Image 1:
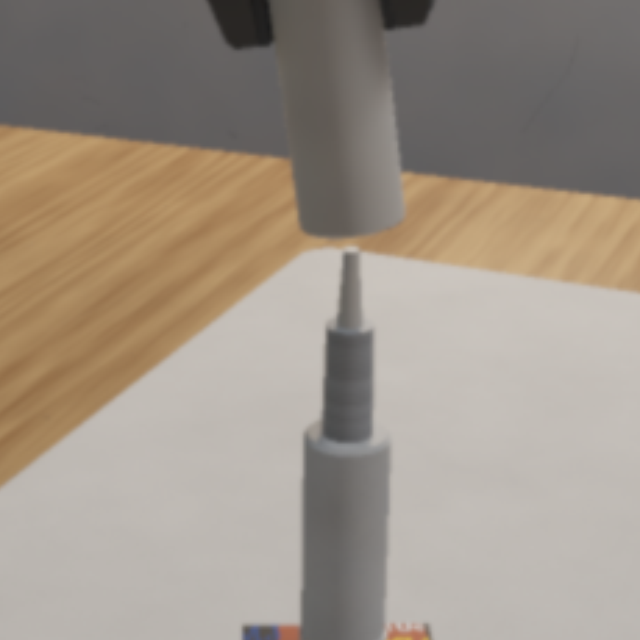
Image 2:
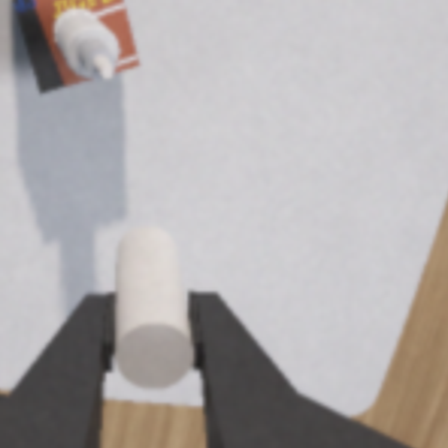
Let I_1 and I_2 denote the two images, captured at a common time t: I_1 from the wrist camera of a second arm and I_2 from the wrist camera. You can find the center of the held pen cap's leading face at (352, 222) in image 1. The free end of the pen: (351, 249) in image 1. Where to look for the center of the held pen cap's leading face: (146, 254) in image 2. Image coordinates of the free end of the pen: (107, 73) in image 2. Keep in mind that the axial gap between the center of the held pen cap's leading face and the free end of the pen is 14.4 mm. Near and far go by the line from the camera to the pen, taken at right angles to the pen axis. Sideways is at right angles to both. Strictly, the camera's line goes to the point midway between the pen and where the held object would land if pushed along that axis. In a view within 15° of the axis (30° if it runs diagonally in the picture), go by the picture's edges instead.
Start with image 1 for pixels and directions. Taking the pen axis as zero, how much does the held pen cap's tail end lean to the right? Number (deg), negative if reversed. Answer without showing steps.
-8

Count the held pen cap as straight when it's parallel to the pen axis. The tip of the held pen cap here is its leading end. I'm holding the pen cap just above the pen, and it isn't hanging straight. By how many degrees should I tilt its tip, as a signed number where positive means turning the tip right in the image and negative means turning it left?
-8°

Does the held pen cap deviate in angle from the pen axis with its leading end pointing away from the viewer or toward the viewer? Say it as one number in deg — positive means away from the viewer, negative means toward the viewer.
-1

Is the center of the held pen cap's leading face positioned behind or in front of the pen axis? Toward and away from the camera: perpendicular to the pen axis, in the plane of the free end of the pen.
in front
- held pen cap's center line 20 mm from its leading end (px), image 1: (329, 39)
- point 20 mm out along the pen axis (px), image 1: (355, 97)
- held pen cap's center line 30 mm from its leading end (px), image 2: (152, 331)
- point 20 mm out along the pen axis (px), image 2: (122, 94)
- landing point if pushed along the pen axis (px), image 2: (134, 226)
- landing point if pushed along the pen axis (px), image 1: (349, 346)
